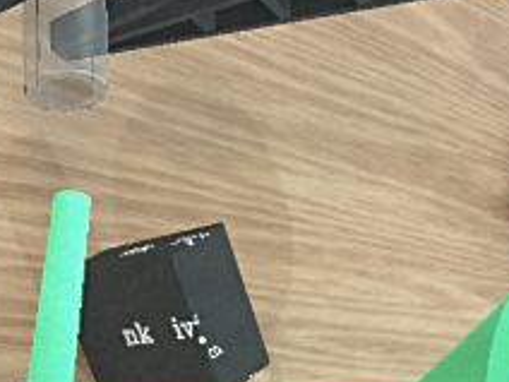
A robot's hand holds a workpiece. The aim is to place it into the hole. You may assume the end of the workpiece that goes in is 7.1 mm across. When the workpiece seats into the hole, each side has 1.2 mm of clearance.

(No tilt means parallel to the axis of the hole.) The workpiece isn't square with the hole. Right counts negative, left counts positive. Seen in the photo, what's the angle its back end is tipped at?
8°
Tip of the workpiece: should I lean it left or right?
Left.
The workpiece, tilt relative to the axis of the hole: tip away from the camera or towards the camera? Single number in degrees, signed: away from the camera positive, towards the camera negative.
1
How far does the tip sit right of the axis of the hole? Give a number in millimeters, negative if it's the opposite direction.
0.6
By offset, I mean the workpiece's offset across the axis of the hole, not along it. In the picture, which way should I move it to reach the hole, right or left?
left
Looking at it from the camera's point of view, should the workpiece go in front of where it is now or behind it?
behind
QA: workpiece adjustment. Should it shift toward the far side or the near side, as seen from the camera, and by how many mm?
Far side, 6.5 mm
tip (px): [72, 198]
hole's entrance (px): [66, 92]
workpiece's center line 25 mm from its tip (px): [53, 353]
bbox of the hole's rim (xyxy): [37, 78, 94, 105]
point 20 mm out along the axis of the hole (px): [68, 207]
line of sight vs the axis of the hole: 63°
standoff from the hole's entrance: 21.1 mm
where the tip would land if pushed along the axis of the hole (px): [69, 72]
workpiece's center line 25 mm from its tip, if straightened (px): [75, 355]
